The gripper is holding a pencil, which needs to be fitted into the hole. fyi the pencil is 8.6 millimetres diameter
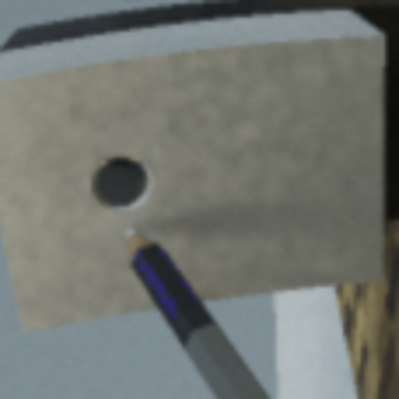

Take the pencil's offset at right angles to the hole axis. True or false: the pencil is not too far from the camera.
False
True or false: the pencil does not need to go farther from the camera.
True
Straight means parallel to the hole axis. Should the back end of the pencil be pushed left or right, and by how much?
Left, 19°
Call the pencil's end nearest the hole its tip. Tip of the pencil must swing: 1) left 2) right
2
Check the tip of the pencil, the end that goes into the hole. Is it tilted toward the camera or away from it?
Toward the camera
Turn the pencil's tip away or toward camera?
away
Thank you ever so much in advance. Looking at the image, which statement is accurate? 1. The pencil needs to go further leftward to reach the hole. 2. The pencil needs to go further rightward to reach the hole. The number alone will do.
1
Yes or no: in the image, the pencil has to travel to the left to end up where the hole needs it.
Yes
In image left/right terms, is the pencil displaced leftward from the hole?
No
